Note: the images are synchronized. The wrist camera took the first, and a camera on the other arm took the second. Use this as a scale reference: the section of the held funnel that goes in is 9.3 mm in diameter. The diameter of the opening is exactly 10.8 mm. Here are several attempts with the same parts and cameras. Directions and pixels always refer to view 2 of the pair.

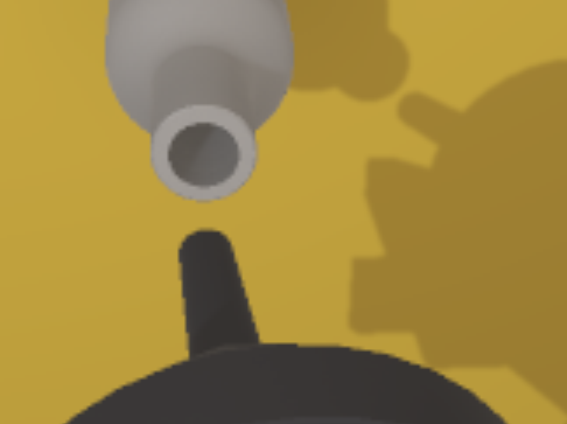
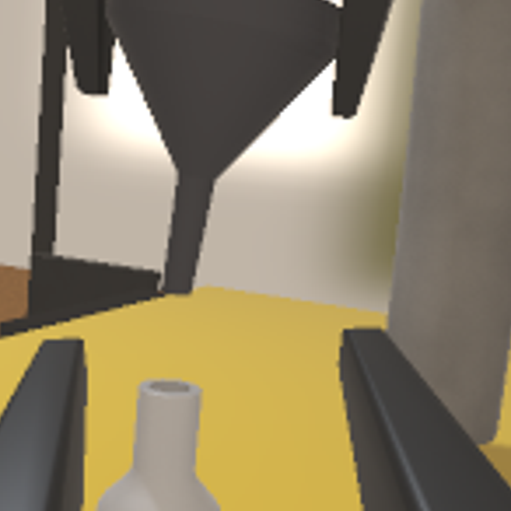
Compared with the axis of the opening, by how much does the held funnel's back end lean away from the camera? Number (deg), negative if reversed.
1
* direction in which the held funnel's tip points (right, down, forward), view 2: [-0.18, 0.97, 0.15]

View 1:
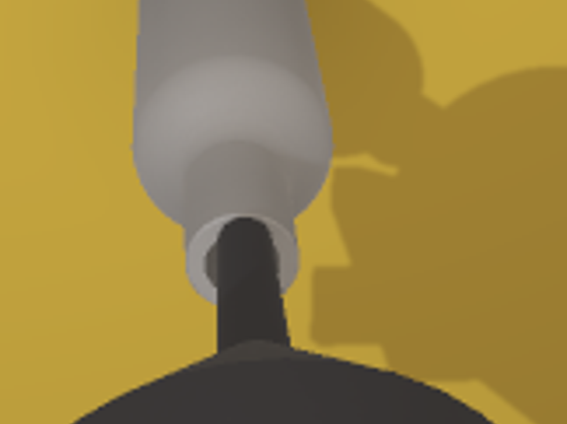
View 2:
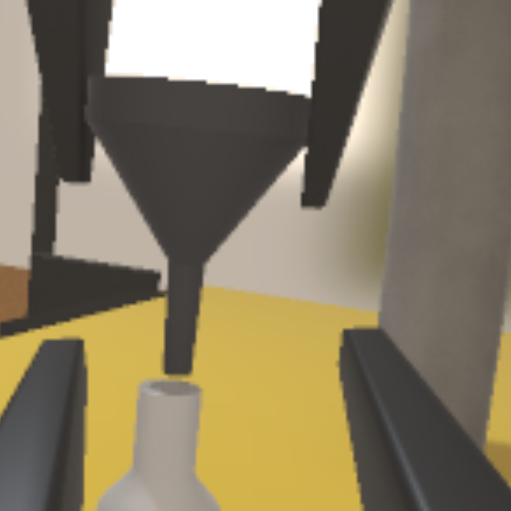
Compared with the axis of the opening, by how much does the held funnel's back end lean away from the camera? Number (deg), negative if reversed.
0
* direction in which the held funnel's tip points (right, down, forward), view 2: [-0.09, 0.98, 0.18]

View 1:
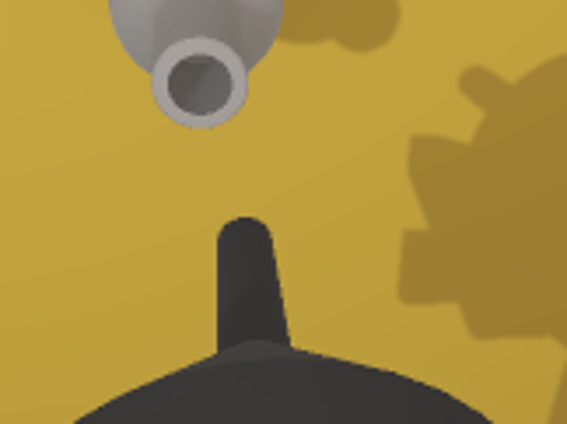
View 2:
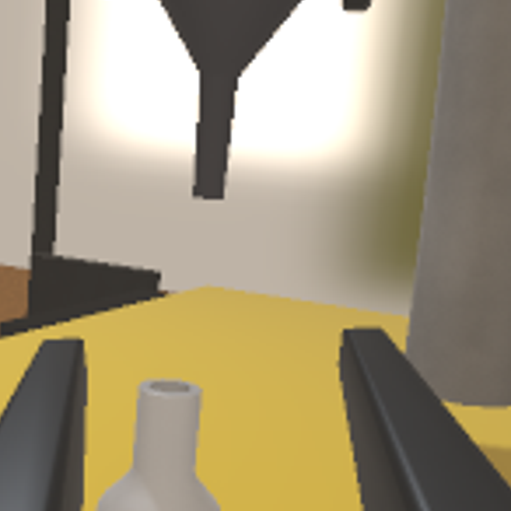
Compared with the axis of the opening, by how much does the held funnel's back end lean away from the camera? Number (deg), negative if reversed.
0
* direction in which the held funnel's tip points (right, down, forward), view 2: [-0.09, 0.98, 0.18]
